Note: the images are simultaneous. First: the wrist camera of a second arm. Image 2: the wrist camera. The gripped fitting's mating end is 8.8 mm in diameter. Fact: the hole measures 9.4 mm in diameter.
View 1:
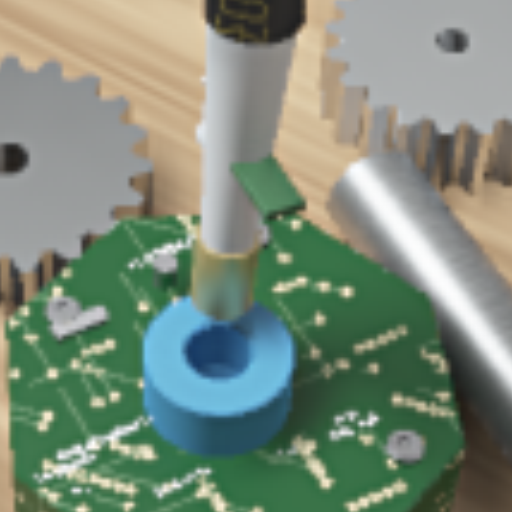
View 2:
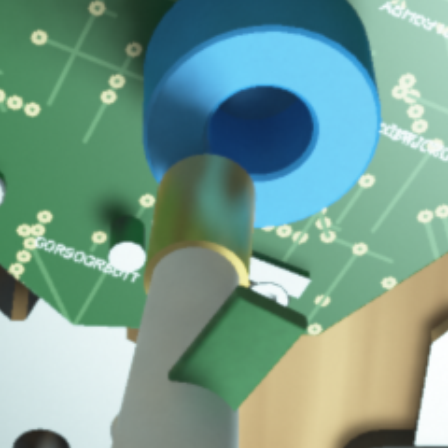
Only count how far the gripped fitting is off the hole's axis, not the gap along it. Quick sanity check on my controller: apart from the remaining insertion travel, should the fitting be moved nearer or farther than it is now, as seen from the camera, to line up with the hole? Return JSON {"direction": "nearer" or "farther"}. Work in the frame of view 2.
{"direction": "nearer"}
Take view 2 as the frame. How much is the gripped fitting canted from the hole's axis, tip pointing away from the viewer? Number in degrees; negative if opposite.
0
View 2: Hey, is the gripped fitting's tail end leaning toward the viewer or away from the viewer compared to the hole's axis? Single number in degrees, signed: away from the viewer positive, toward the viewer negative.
0
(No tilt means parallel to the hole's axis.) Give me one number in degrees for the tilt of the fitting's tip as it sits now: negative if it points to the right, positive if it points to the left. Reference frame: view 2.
-5°
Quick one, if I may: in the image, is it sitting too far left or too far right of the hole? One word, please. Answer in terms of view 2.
left
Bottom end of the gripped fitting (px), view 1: [221, 298]
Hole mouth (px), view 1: [218, 350]
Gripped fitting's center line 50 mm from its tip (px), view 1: [253, 22]
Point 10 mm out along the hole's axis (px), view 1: [221, 307]
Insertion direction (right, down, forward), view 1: [0.04, 0.66, 0.75]
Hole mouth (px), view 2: [260, 134]
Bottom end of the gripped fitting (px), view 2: [206, 193]
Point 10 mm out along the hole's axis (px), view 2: [265, 198]
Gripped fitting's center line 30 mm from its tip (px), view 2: [178, 421]
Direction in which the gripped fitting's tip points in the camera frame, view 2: [0.19, -0.71, 0.68]
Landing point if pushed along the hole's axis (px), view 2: [205, 165]
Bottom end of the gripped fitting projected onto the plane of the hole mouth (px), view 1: [220, 317]
